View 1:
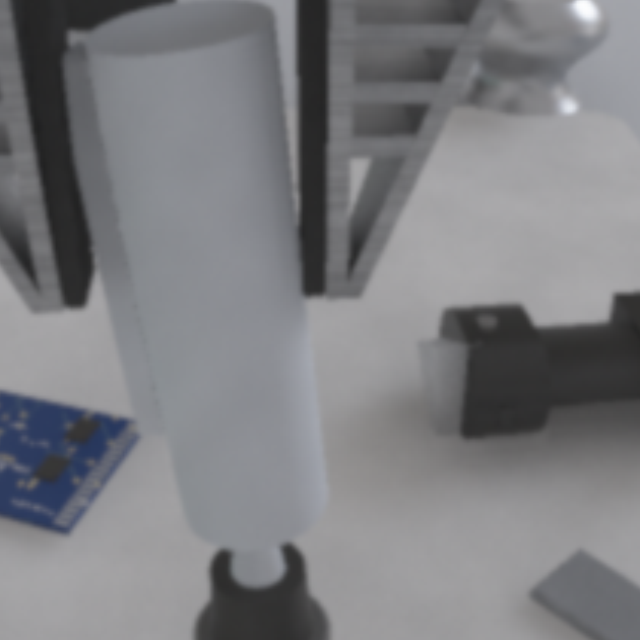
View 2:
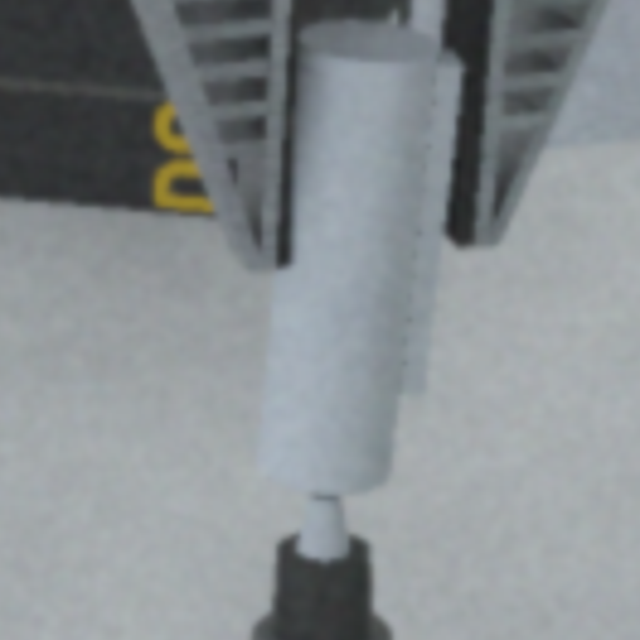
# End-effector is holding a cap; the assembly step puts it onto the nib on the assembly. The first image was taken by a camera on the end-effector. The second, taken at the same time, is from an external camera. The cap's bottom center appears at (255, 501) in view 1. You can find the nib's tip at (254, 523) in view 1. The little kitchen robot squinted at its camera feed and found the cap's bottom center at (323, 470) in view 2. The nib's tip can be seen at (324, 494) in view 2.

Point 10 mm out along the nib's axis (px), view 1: (249, 442)
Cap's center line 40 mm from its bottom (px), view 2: (363, 95)
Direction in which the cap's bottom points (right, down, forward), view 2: [-0.06, 0.89, 0.45]
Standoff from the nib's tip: 2.7 mm
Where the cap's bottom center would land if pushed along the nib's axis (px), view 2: (323, 495)
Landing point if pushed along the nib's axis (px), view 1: (257, 522)
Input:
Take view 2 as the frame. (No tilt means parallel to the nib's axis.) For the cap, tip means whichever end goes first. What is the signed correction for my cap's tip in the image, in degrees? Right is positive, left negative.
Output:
5°
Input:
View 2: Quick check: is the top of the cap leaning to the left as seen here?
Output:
No.
